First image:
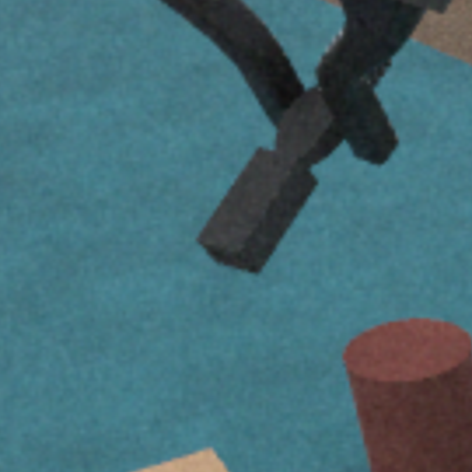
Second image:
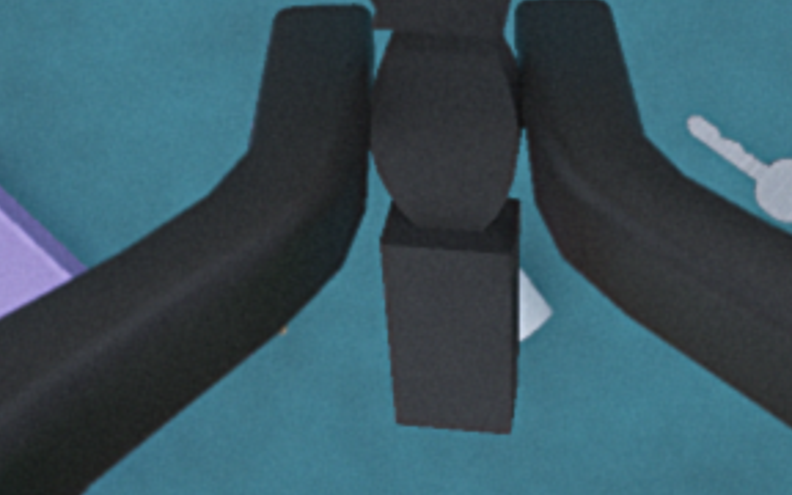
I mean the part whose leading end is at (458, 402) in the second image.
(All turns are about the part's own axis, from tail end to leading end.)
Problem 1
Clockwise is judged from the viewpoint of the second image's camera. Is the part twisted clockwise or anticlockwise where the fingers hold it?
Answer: Clockwise
